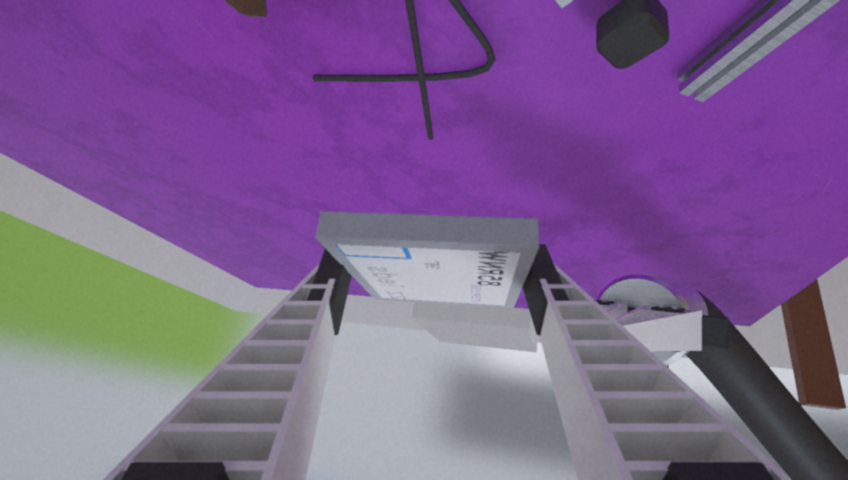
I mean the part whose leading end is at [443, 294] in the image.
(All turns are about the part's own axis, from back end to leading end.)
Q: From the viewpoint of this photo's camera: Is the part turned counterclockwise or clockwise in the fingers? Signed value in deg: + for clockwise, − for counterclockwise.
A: 5.1
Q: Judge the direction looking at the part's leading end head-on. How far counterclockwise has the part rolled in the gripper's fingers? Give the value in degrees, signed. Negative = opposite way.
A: 5.1
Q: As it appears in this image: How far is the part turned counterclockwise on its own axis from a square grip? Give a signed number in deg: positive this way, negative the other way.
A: -5.1
